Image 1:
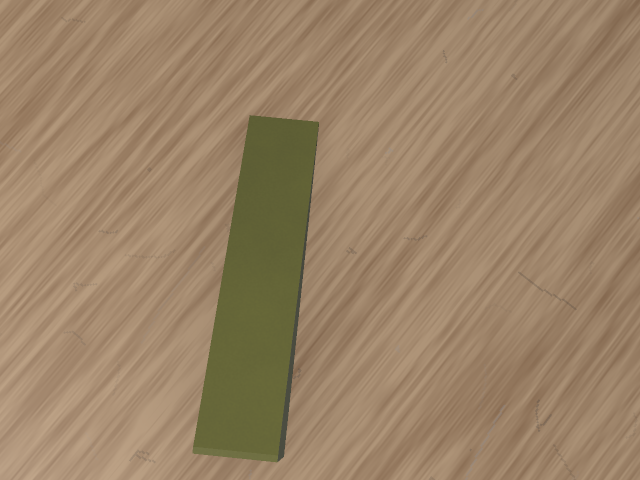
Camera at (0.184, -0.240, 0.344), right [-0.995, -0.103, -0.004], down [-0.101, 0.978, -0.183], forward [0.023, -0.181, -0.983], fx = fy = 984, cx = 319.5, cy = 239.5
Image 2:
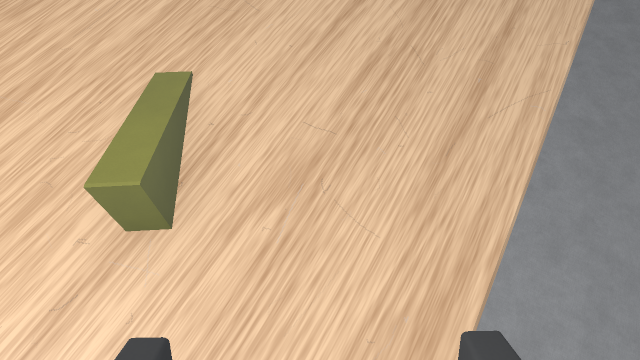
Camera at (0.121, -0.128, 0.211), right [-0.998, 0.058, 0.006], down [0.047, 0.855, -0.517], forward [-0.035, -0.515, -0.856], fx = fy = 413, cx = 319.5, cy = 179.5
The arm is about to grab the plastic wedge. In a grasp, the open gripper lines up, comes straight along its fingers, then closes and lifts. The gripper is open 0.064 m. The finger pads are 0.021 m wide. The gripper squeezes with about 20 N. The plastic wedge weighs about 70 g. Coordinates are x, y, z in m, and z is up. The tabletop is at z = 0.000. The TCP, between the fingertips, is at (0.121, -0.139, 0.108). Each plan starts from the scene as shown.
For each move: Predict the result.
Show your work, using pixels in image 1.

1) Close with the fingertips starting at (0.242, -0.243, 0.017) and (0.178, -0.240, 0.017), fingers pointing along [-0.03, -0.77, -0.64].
Open fingertips: (150, 396) and (343, 424)
Their height above the table: 0.017 m
Way in: clear.
The fingers overlap it by 0.027 m from their tips.
Width at the pads: 0.025 m
Once gripped, the pads press on it head-on.
Weight: about 70 g
Center of mass: (257, 326)
The pads can hold that.
Answer: It's held firmly, and lifts cleanly.

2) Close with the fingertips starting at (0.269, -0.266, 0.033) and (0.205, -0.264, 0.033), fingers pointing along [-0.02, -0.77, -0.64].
Open fingertips: (66, 312) and (266, 337)
Their height above the table: 0.033 m
Way in: a finger hits the plastic wedge at (273, 447).
Answer: A finger hits the plastic wedge on the way in.

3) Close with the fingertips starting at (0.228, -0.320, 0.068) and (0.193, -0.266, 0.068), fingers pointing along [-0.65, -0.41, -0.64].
Open fingertips: (204, 131) and (301, 327)
Their height above the table: 0.068 m
Way in: clear.
Between the pads: nothing. They close 0.028 m to the side of it.
Answer: The fingers miss it, and close on air.

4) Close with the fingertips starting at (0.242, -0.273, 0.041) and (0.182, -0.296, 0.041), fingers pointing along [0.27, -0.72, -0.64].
Open fingertips: (151, 294) and (350, 243)
Their height above the table: 0.041 m
Way in: clear.
Between the pads: nothing. They close 0.002 m to the side of it.
Answer: The fingers miss it, and close on air.
